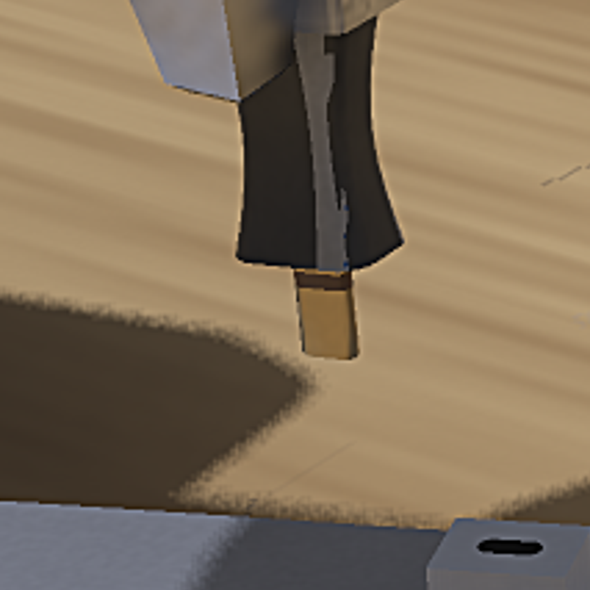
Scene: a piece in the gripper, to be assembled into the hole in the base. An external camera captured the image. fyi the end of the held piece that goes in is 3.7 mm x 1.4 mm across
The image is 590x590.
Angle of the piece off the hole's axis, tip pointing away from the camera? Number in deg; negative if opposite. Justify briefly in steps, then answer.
If it were straight, the piece would be seen about 63° from end-on
It's seen about 69° from end-on
Its rear end leans 69 - 63 = 6° away from the camera, so its tip points towards the camera
Answer: -6
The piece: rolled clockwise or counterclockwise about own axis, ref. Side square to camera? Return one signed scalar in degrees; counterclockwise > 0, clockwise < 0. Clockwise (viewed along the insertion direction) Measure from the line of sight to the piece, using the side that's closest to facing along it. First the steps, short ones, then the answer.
Across its tip, its midline runs from (304, 351) to (358, 357)
Square to the camera, that would run from (300, 357) to (362, 350)
So it's rolled about 33° clockwise
Answer: -33
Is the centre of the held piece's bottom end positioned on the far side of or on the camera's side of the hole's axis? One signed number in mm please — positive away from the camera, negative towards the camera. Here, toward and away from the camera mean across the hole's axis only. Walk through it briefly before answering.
Tip at (331, 354), hole at (509, 547)
Gap along the axis ≈ 11.6 mm
Pushed straight in, it lands at (348, 527)
Its miss has a component of 35.9 px away from the camera
Scale that way ≈ 8.21 px/mm
Offset = 35.9 / 8.21 = 4.4 mm
Answer: 4.4
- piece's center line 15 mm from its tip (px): (305, 111)
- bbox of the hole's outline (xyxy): [477, 539, 542, 555]
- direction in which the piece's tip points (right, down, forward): [0.05, 0.95, 0.32]
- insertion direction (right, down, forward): [0.03, 0.91, 0.41]
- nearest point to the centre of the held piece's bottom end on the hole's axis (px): (495, 372)
